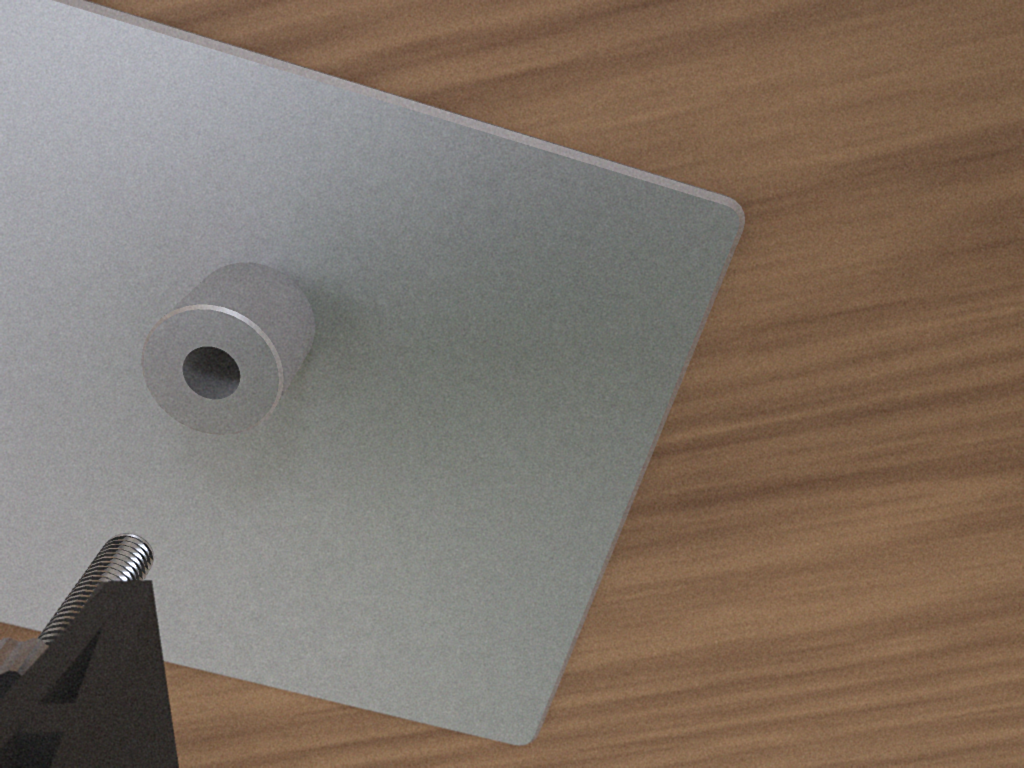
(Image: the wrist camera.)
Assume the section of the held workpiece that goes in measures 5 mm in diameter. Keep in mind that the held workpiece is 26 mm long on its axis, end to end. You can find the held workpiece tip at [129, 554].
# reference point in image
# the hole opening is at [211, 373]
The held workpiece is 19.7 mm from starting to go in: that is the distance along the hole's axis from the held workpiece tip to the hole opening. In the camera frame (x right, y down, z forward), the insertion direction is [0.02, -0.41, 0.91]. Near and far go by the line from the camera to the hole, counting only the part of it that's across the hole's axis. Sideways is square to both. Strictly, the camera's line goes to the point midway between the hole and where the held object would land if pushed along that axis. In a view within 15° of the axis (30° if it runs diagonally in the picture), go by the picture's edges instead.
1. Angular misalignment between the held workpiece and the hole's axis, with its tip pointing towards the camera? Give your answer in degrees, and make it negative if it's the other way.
-7

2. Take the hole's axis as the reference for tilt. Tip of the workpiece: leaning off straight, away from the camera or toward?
Away

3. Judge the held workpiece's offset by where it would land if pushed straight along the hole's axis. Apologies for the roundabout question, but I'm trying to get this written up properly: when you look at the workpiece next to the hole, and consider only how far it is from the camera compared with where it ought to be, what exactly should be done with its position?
Move it closer to the camera

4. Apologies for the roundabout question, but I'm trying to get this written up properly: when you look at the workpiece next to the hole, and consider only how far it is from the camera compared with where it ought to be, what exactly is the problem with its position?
It's too far from the camera

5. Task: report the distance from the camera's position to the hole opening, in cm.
10.7 cm

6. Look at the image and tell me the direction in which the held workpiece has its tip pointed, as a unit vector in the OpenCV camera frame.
[-0.06, -0.33, 0.94]

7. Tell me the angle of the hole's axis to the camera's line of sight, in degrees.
30°

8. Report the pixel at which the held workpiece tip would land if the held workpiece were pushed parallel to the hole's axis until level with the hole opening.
[197, 456]
